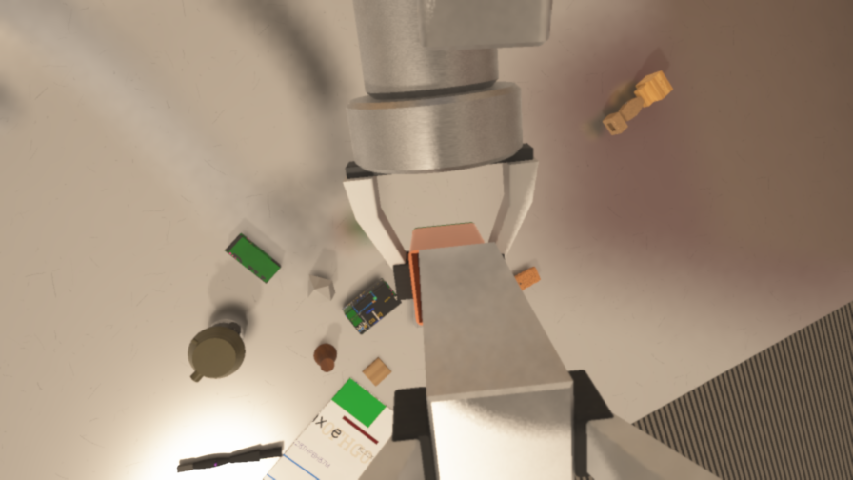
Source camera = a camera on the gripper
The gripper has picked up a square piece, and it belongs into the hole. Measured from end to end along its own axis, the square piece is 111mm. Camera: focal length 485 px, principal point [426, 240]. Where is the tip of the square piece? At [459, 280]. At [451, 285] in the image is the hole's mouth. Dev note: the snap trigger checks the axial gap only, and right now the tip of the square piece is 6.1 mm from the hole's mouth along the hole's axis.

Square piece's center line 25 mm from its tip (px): [465, 303]
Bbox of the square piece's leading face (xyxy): [421, 243, 496, 316]
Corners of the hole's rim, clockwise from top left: [411, 253], [484, 246], [490, 315], [419, 322]
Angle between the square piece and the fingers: 0°
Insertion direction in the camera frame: [0.00, -0.21, 0.98]
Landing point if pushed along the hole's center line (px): [458, 276]
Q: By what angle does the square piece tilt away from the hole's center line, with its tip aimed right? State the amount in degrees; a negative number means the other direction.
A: -1
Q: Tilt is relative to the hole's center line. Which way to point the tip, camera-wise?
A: Away from the camera.
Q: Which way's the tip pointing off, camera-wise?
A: Toward the camera.
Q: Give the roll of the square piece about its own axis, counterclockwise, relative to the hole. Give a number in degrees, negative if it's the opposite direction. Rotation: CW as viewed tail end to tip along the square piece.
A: 0
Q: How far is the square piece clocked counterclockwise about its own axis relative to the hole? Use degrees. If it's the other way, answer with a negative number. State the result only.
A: 0
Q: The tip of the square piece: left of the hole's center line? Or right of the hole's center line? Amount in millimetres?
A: 4.1 mm right
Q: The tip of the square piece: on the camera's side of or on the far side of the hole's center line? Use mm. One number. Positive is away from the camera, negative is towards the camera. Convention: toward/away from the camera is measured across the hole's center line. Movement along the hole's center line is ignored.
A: -3.4
